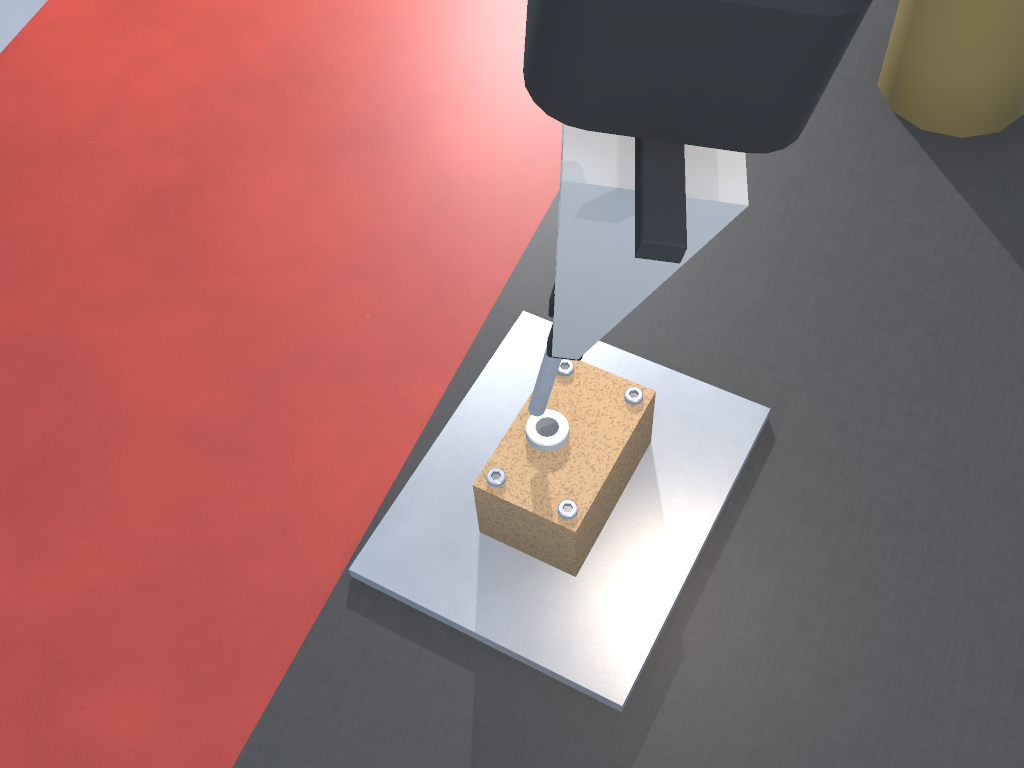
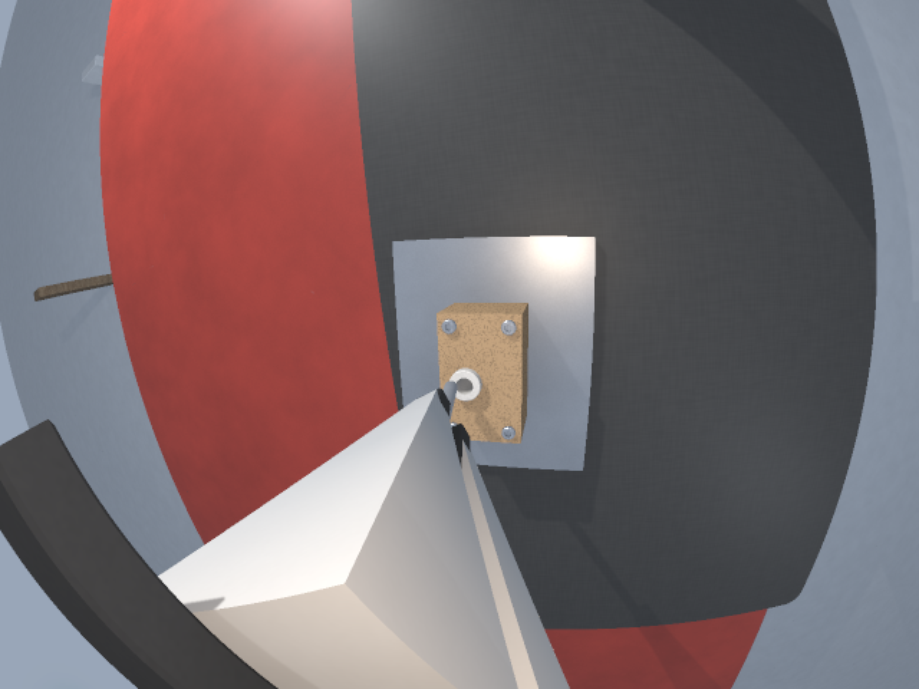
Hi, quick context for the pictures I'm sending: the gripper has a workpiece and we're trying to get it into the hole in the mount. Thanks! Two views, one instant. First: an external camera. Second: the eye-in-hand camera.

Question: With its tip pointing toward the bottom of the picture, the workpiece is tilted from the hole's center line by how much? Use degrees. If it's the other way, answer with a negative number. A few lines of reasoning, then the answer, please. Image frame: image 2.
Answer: Tip at (450, 387)
10 mm back along its center line: (449, 394)
If it were straight, that would be at (444, 395)
The difference has a component of 1.7 px toward the top of the picture
At about 2.36 px/mm, that's 1.7 / 2.36 = 0.7 mm
Its tail end leans asin(0.7 / 10) = 4° that way, so its tip points toward the bottom of the picture
Answer: 4

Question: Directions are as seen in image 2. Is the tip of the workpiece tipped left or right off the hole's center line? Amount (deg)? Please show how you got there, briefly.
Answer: Tip at (450, 387)
10 mm back along its center line: (449, 394)
If it were straight, that would be at (444, 395)
The difference has a component of 4.5 px right
At about 2.46 px/mm, that's 4.5 / 2.46 = 1.8 mm
Its tail end leans asin(1.8 / 10) = 10° that way, so its tip points left
Answer: left, 10 deg

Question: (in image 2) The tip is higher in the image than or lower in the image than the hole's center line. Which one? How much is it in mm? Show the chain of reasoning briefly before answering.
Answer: Tip at (450, 387), hole at (464, 386)
Gap along the axis ≈ 5.4 mm
Pushed straight in, it lands at (454, 382)
Its miss has a component of 2.8 px toward the top of the picture
Scale that way ≈ 2.19 px/mm
Offset = 2.8 / 2.19 = 1.3 mm
Answer: higher, 1.3 mm
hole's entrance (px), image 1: (547, 426)
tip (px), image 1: (536, 409)
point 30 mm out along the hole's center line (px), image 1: (545, 372)
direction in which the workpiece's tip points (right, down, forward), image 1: [-0.15, 0.54, 0.83]
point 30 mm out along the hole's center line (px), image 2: (445, 414)
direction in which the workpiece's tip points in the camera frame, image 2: [0.06, -0.18, 0.98]
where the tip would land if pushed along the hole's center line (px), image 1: (537, 418)
